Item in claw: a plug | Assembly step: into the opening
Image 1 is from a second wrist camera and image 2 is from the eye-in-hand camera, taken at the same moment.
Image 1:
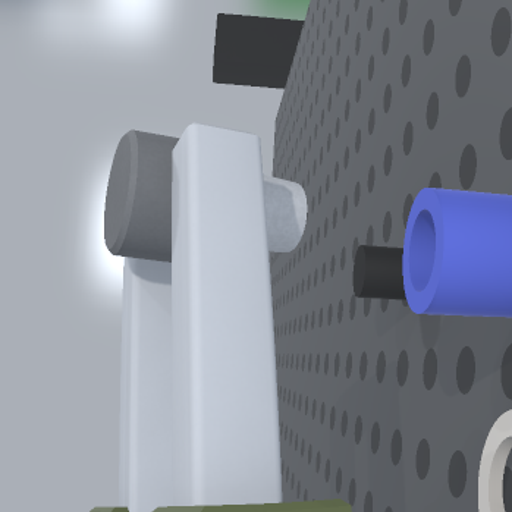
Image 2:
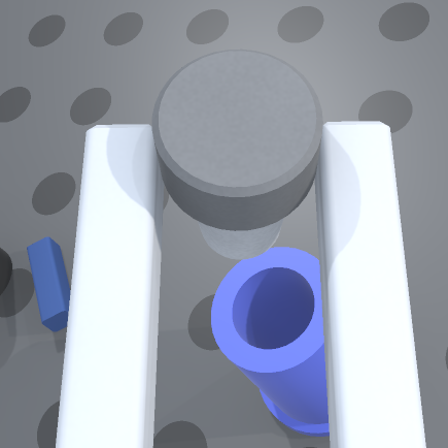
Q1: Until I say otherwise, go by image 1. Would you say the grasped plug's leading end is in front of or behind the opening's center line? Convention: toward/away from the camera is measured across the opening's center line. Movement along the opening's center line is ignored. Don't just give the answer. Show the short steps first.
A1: Image 1: tip at [290, 217], opening at [421, 250]
Image 2: tip at [240, 221], opening at [272, 307]
Let g be the gap along the axis, d the offset away from image 1's camera, and s the offset downward in image 1
s ≈ -4.8 mm
In image 1 it looks 27.3 mm out along the axis: 0.95 g + 0.32 d + 0.01 s = 27.3
In image 2 it looks 15.1 mm out along the axis: 0.48 g + 0.77 d - 0.42 s = 15.1
Solving: g = 29.2 mm, d = -1.2 mm
=> in front

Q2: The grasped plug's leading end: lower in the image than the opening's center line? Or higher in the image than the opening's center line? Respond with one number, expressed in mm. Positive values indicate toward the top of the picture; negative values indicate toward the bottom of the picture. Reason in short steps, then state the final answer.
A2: Tip at [290, 217], opening at [421, 250]
Gap along the axis ≈ 29.3 mm
Pushed straight in, it lands at [425, 228]
Its miss has a component of 22.6 px toward the top of the picture
Scale that way ≈ 4.71 px/mm
Offset = 22.6 / 4.71 = 4.8 mm
=> +4.8

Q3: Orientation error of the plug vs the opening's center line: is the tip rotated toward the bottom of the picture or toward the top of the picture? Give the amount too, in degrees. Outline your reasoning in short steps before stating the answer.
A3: Tip at [290, 217]
30 mm back along its center line: [148, 196]
If it were straight, that would be at [144, 205]
The difference has a component of 7.8 px toward the top of the picture
At about 5.05 px/mm, that's 7.8 / 5.05 = 1.5 mm
Its back end leans asin(1.5 / 30) = 3° that way, so its tip points toward the bottom of the picture
=> down, 3°

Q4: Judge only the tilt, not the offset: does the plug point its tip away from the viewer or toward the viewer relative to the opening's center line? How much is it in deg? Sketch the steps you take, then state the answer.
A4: If it were straight, the plug would be seen about 83° from end-on
It's seen about 64° from end-on
Its back end leans 83 - 64 = 19° toward the viewer, so its tip points away from the viewer
=> away, 19°
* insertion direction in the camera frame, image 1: [1.00, 0.08, -0.04]
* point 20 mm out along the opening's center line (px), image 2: [239, 265]
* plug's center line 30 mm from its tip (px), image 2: [238, 138]
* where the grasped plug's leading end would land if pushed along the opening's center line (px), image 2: [288, 288]

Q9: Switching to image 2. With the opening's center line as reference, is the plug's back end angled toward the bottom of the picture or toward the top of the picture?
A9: down

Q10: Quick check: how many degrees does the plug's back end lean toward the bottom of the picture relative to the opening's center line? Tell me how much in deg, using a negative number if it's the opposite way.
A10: +6
